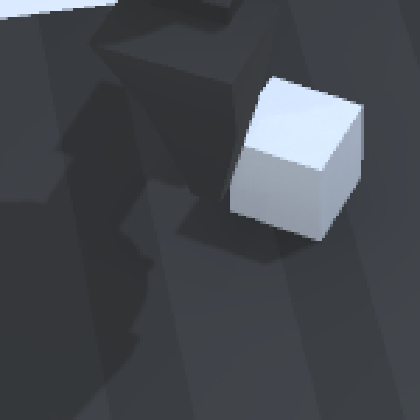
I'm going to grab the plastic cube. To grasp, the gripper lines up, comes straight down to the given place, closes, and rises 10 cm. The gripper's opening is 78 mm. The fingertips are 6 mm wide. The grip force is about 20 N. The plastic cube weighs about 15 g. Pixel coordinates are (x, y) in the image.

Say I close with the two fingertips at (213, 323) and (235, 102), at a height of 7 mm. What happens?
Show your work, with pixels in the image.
Way in: clear.
The fingers overlap it by 19 mm from their tips.
They meet a corner or a slope.
That's too steep for friction to hold.
Answer: It slips out as the fingers close.
